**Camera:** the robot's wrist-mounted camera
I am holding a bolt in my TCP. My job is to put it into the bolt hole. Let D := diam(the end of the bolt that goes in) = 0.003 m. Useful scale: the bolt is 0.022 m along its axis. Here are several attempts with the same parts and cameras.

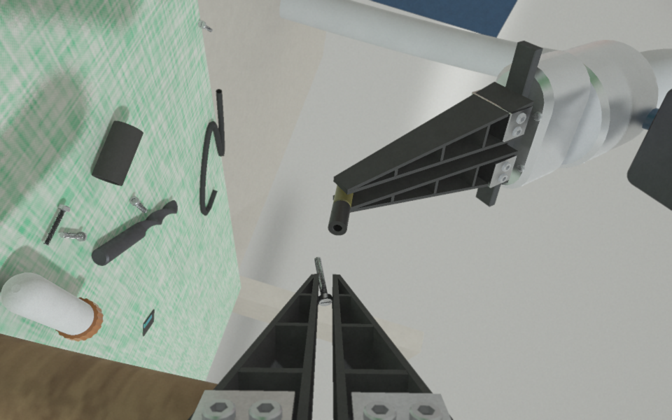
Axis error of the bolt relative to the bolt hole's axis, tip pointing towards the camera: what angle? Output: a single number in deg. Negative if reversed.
3

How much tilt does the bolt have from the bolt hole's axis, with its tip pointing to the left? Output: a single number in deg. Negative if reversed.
18

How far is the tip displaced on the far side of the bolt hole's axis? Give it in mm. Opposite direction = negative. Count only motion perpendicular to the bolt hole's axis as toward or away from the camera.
2.9

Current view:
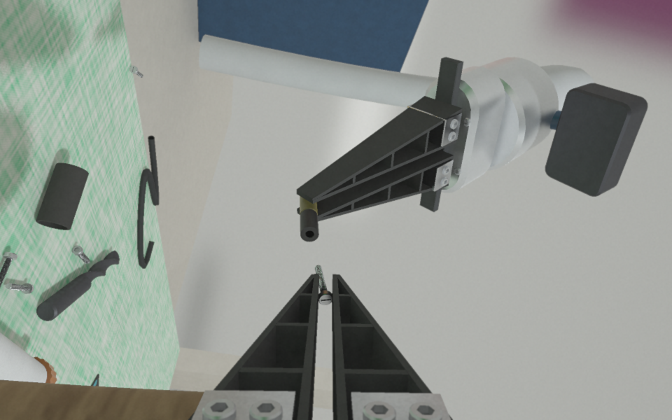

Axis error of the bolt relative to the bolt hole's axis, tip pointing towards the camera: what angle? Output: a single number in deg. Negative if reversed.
-5

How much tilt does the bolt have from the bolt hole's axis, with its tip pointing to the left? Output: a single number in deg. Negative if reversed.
6

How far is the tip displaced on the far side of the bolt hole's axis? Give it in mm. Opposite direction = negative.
1.9

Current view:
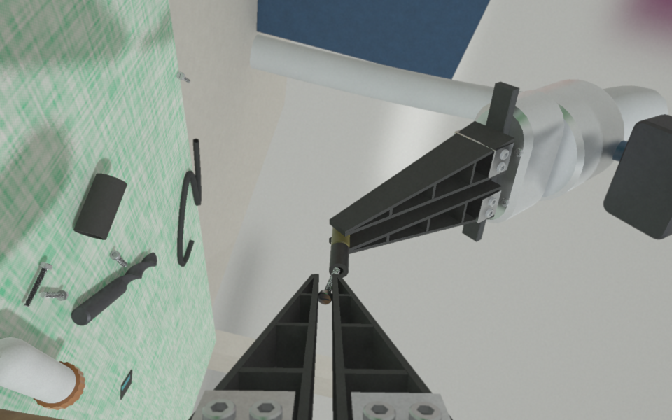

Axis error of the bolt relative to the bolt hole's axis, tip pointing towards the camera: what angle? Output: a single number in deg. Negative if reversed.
-10

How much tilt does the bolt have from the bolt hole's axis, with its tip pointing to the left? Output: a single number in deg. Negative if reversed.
-11

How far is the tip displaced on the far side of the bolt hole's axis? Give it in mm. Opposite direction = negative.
-4.3

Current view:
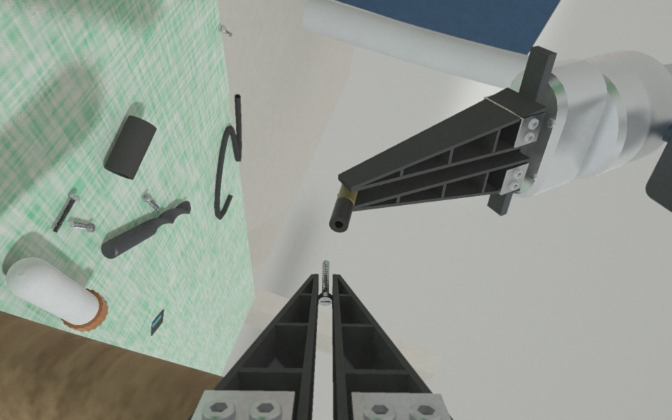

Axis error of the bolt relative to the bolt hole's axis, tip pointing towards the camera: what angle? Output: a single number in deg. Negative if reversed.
-3

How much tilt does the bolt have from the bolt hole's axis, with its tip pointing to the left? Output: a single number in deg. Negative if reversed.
11

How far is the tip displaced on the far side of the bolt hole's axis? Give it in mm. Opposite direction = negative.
7.8
